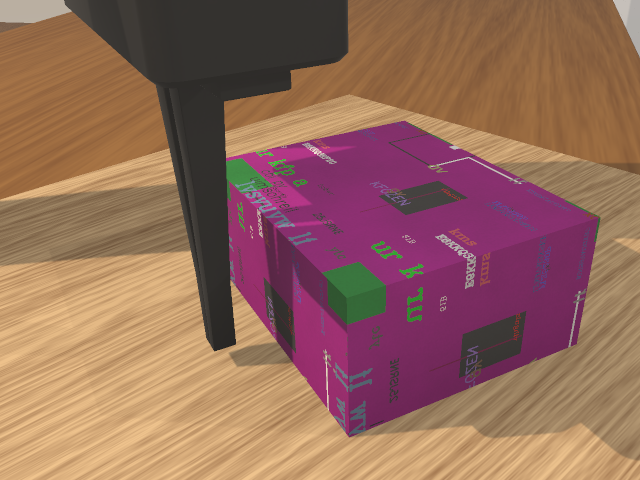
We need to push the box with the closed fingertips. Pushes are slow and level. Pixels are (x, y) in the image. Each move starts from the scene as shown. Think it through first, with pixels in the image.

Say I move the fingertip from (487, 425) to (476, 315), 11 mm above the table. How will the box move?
Center of mass: (382, 247)
Looking along the push, its line passes 40 mm right of the center of mass.
Pushing on the right turns it counterclockwise.
Answer: It slides, and turns counterclockwise by about 15° (seen from above).

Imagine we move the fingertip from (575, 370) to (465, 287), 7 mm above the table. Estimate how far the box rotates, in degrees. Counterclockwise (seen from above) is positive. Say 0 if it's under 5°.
Center of mass: (382, 247)
Looking along the push, its line passes 33 mm right of the center of mass.
Pushing on the right turns it counterclockwise.
Answer: 19

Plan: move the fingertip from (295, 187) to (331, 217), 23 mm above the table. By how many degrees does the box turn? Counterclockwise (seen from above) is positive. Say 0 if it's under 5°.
Center of mass: (382, 247)
The line of the push goes through the center of mass.
That leaves almost no lever to turn it.
Answer: 0

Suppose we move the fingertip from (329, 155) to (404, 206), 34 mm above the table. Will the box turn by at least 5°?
Center of mass: (382, 247)
Looking along the push, its line passes 25 mm left of the center of mass.
Pushing on the left turns it clockwise.
Answer: Yes.

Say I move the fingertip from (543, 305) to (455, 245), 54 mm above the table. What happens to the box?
Center of mass: (382, 247)
The line of the push goes through the center of mass.
That leaves almost no lever to turn it.
Answer: It slides along with almost no turn.

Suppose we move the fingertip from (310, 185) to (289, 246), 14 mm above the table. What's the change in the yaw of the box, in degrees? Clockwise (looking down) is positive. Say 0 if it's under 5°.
Center of mass: (382, 247)
Looking along the push, its line passes 46 mm right of the center of mass.
Pushing on the right turns it counterclockwise.
Answer: -14
